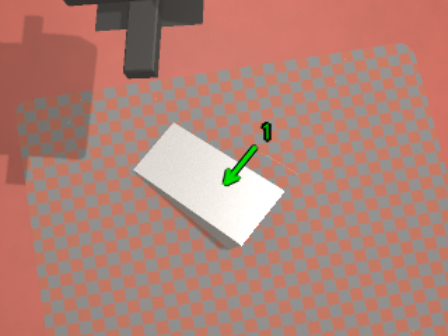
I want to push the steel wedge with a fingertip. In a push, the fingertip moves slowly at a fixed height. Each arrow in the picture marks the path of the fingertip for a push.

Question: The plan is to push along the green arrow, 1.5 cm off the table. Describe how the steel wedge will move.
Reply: It slides along with almost no turn.

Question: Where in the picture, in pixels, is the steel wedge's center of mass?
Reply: (217, 193)

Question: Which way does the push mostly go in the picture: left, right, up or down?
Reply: down

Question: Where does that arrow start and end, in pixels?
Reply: From (254, 147) to (225, 182)
